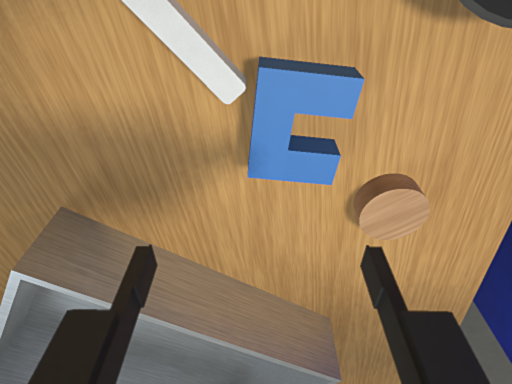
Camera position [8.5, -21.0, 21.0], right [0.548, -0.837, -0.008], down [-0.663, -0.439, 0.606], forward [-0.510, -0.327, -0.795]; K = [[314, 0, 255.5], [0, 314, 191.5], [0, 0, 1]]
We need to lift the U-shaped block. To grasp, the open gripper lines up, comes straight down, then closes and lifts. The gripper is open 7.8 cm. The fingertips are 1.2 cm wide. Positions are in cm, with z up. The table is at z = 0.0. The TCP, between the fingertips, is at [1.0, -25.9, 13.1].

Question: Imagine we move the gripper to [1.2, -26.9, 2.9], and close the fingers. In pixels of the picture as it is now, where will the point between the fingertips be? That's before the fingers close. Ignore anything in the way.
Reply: [273, 135]

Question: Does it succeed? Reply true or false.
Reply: false
